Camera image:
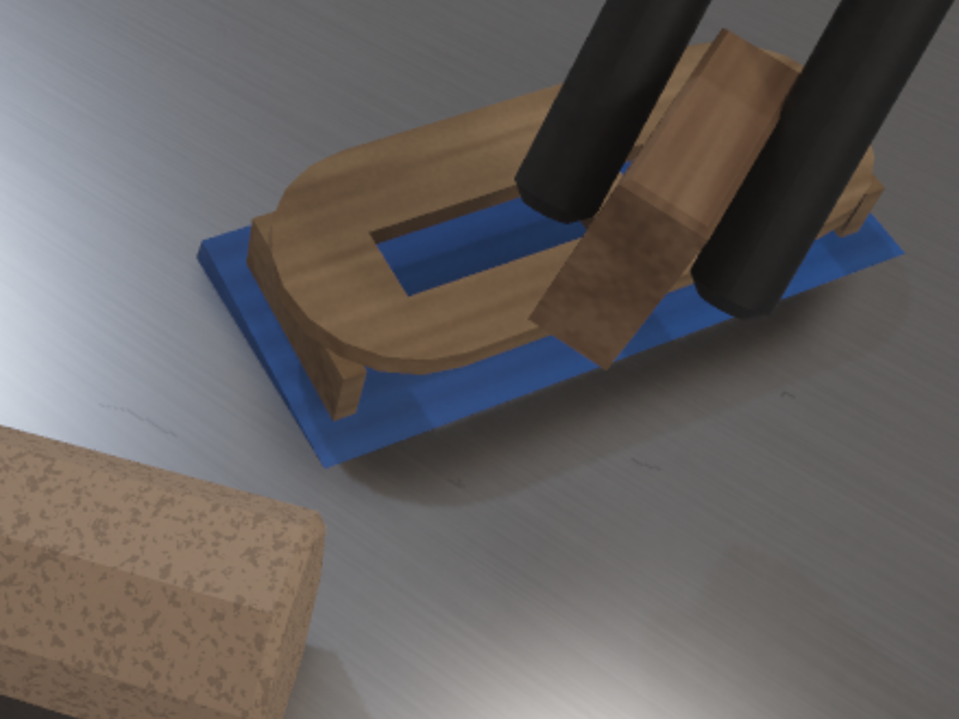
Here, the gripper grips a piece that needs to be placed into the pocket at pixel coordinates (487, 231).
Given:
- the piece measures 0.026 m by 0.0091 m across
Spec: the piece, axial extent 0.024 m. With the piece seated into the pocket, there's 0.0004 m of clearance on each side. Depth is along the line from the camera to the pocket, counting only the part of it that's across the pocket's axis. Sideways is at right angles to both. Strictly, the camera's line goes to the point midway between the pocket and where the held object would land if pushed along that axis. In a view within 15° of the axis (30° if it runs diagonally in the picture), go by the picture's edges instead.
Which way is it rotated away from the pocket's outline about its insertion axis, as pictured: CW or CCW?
CCW

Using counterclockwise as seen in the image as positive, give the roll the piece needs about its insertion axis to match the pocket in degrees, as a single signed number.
-33

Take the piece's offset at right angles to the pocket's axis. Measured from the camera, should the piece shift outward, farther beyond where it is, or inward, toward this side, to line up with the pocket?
Outward

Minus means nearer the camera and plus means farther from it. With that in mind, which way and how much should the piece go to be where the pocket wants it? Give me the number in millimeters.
+13.1 mm

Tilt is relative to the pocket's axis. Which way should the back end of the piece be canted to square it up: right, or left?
It should be canted left.

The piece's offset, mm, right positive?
14.5 mm
